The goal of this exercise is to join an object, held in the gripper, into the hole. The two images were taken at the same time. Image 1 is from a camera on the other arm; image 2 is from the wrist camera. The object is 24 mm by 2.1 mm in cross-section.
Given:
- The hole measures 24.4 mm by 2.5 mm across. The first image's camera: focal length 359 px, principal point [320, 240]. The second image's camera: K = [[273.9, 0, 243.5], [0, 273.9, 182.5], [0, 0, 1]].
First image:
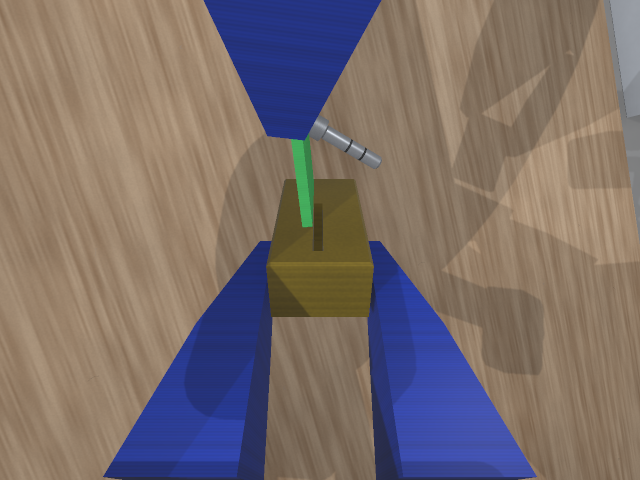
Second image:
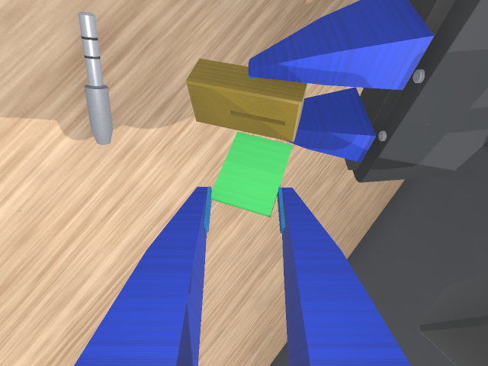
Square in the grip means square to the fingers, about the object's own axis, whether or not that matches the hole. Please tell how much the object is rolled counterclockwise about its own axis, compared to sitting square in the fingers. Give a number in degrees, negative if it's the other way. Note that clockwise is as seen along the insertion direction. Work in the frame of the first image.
4
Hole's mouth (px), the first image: [318, 224]
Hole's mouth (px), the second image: [257, 118]
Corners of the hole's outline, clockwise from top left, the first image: [313, 203], [322, 203], [323, 250], [312, 250]

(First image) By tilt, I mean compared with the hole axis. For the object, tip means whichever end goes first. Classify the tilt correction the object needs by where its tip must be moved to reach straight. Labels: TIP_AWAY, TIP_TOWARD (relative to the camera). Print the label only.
TIP_AWAY

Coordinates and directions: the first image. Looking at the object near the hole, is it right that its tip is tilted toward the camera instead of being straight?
Yes
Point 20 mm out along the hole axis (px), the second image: [243, 153]
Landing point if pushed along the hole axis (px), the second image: [269, 123]

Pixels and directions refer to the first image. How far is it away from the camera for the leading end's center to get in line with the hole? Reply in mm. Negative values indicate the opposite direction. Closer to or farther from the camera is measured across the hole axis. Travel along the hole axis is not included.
6
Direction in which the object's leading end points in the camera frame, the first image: [0.09, 0.86, 0.50]
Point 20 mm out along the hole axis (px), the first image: [317, 149]

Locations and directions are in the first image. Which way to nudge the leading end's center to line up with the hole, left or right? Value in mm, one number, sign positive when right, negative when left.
2
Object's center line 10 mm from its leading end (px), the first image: [304, 162]
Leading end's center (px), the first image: [309, 203]
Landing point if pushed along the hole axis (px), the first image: [309, 236]
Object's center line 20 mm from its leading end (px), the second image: [249, 180]

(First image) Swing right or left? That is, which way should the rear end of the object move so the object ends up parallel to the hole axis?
Right

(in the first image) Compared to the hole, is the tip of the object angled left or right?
Right.
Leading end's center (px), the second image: [264, 139]

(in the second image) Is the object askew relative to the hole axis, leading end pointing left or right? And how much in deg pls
Right, 1°

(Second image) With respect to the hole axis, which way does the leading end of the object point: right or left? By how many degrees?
Right, 1°
